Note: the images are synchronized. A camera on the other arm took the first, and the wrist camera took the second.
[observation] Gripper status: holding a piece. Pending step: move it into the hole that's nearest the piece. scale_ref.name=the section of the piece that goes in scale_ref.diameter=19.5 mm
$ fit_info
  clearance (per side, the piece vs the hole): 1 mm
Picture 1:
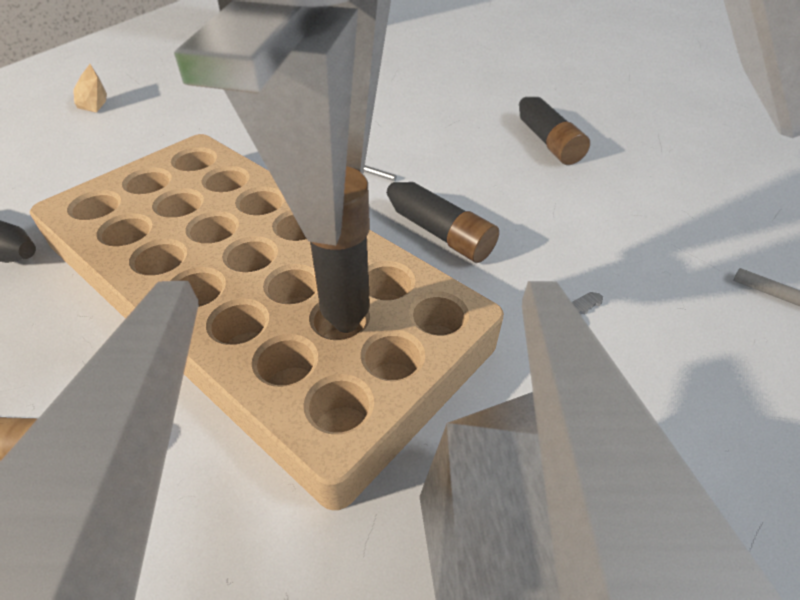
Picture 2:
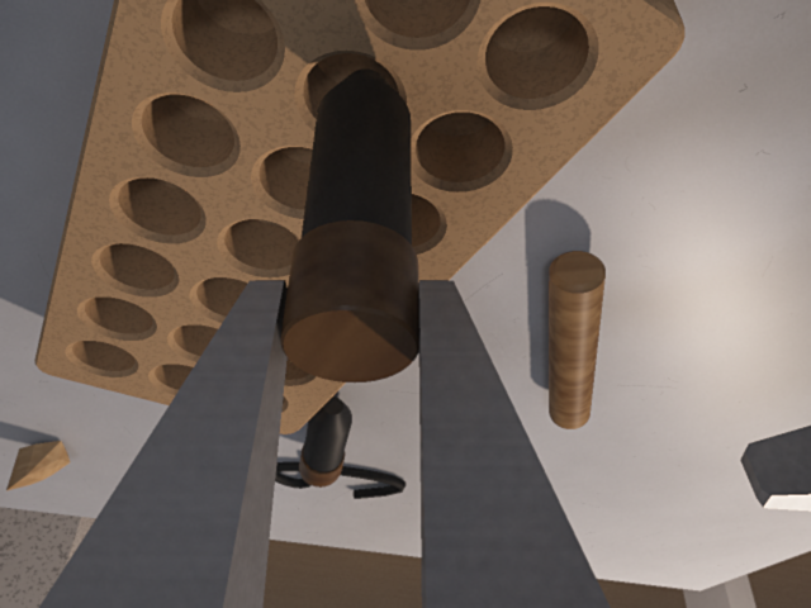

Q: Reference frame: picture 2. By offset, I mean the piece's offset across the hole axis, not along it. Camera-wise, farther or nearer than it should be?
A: Nearer
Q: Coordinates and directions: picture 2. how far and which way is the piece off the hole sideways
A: 3 mm right
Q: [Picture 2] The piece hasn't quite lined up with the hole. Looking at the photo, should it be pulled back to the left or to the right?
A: It should be pulled back to the left.
